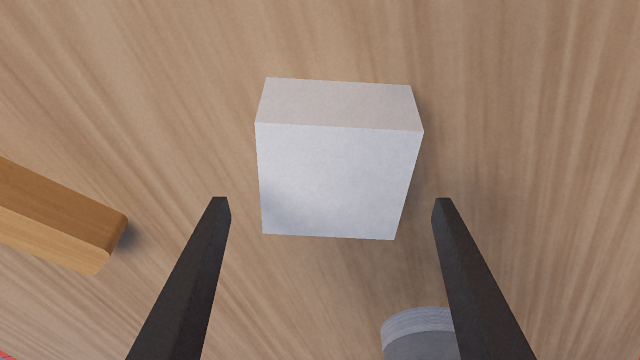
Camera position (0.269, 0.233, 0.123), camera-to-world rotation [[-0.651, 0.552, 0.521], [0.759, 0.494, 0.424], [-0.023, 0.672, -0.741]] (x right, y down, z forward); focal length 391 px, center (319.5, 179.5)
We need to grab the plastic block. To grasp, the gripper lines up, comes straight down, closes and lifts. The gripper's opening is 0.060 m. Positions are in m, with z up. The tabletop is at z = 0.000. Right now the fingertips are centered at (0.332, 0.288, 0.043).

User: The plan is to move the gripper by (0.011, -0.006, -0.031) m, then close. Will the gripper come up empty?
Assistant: Yes
